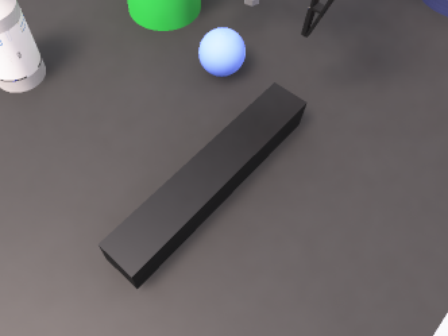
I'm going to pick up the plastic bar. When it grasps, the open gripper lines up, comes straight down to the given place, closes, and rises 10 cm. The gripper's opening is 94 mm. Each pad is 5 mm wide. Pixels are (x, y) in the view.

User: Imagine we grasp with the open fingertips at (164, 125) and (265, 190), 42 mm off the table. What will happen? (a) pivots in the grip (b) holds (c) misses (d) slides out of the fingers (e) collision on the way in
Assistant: c
